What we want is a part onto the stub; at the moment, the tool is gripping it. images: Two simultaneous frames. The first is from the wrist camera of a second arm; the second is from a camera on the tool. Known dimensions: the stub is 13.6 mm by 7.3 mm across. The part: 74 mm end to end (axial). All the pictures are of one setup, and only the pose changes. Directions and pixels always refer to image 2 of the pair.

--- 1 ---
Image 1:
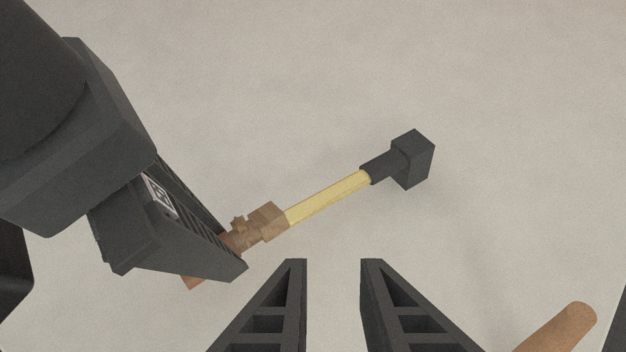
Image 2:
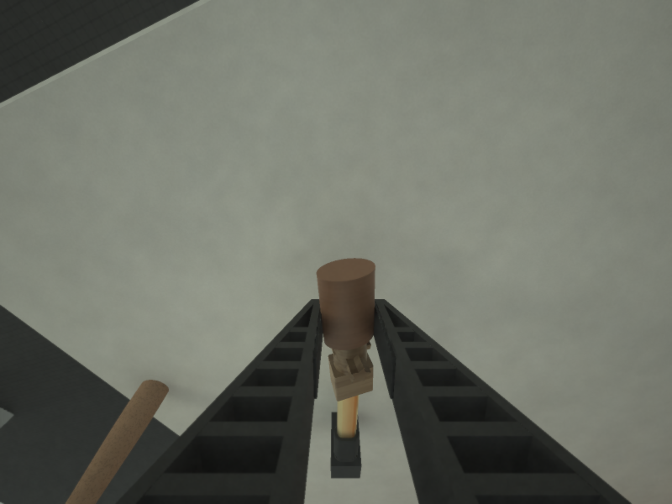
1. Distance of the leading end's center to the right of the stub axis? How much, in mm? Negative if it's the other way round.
1.4
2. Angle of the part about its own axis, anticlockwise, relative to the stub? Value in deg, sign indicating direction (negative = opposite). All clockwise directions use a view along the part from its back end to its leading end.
16
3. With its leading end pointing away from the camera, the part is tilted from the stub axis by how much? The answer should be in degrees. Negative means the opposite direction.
-2
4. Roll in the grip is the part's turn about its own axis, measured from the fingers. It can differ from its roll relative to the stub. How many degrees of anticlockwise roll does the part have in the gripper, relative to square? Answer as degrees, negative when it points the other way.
15
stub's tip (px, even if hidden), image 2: [349, 373]
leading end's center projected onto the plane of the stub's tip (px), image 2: [351, 387]
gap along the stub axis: 3.2 mm

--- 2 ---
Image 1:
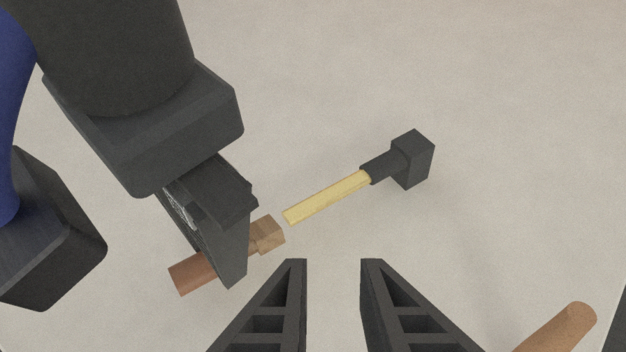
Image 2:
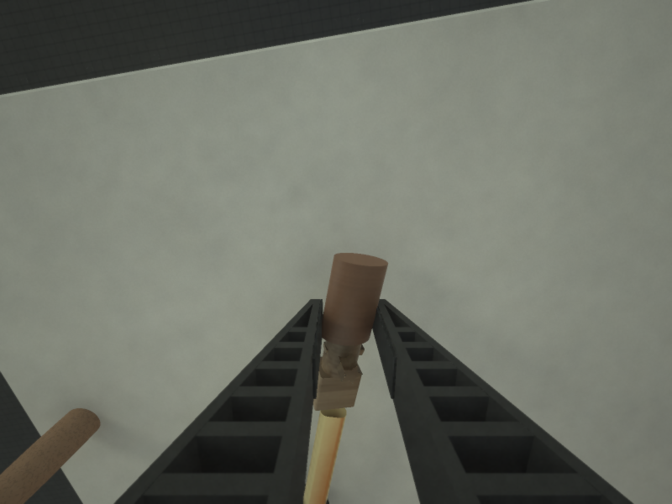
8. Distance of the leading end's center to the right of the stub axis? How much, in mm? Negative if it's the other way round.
-2.4
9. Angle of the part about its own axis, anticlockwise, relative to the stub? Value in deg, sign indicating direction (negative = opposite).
14
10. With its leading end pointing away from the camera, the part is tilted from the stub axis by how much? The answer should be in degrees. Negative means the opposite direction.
1
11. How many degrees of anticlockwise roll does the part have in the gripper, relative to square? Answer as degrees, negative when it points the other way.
15
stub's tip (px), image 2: [333, 410]
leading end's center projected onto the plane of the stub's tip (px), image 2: [328, 410]
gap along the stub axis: 8.2 mm

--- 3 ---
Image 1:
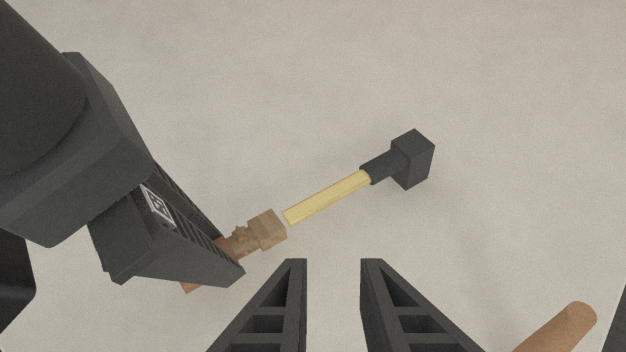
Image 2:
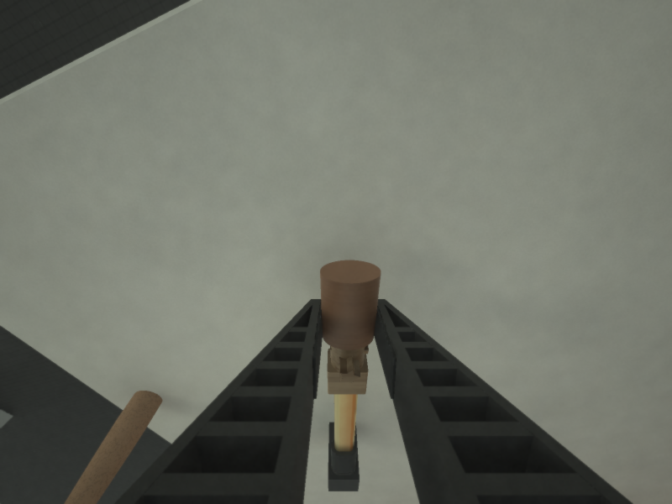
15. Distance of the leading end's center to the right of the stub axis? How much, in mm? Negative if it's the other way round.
0.0
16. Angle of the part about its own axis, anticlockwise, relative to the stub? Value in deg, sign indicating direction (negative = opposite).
0
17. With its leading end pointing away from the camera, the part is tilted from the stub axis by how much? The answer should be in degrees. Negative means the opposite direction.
0
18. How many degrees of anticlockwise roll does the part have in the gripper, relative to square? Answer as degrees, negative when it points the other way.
0
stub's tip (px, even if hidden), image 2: [346, 387]
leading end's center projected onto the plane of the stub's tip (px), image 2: [346, 387]
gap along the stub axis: 5.3 mm

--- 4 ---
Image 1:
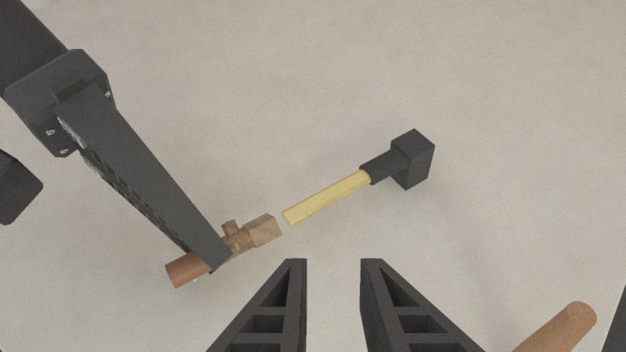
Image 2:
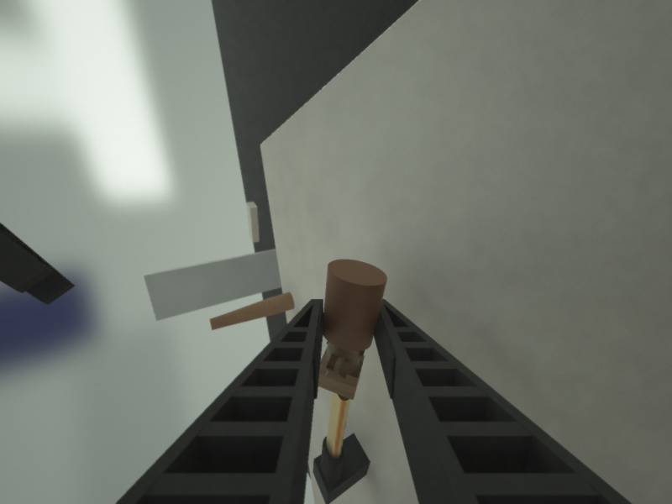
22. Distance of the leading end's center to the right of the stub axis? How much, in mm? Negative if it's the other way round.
-2.0
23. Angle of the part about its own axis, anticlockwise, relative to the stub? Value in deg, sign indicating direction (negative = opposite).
40
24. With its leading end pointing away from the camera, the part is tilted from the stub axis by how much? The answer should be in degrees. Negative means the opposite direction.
1
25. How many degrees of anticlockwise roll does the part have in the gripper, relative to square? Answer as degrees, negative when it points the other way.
-19
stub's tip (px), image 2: [341, 389]
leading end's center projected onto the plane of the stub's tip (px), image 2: [337, 391]
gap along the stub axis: 8.8 mm
